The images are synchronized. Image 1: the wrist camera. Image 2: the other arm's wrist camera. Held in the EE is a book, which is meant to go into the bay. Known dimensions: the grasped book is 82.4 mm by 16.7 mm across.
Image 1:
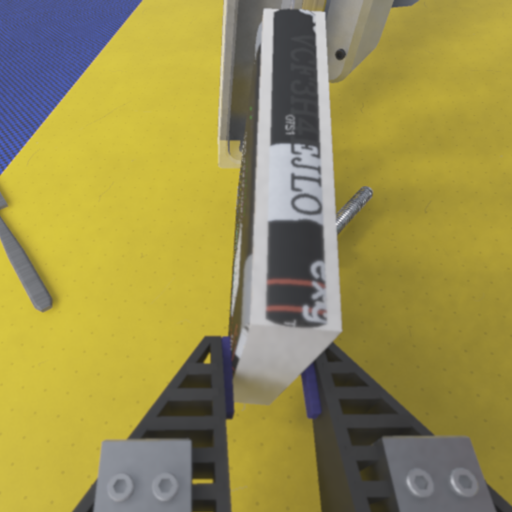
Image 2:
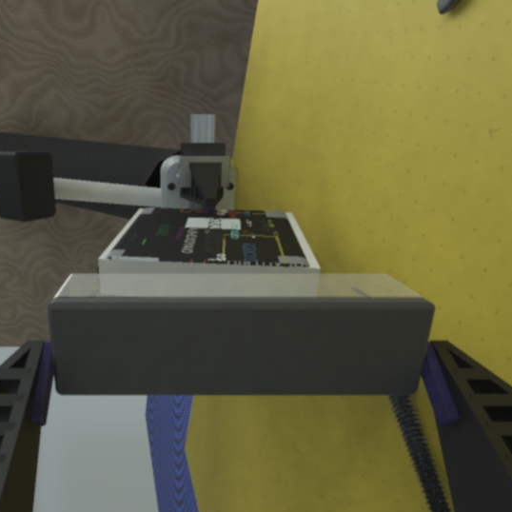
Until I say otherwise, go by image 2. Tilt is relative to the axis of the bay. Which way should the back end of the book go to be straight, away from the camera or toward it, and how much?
Away from the camera, 2 degrees.
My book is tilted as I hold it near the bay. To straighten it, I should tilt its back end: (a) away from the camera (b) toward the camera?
a
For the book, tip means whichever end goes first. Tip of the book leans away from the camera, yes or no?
Yes
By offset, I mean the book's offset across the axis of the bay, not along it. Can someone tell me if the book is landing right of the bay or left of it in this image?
It's landing left of it.
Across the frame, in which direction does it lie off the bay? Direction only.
left
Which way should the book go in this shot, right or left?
It should go right.
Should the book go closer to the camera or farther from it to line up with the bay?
Closer
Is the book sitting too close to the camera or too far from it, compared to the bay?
Too far
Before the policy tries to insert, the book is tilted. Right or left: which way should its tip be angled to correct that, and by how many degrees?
Right, 9 degrees
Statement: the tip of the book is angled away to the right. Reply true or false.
false
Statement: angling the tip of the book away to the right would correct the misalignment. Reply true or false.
true
